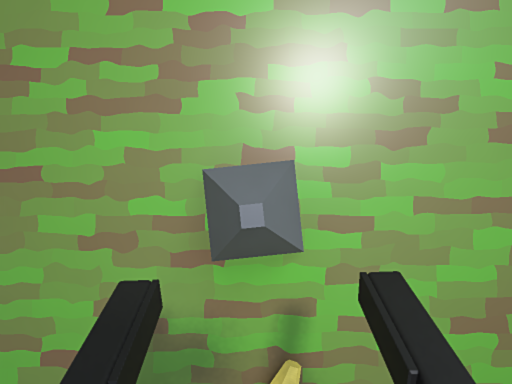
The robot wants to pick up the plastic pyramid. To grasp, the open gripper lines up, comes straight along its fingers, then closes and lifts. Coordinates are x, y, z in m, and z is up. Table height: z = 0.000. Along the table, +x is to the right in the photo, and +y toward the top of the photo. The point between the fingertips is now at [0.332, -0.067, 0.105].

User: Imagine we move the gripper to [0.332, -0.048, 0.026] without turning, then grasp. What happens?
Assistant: It's held firmly, and lifts cleanly.
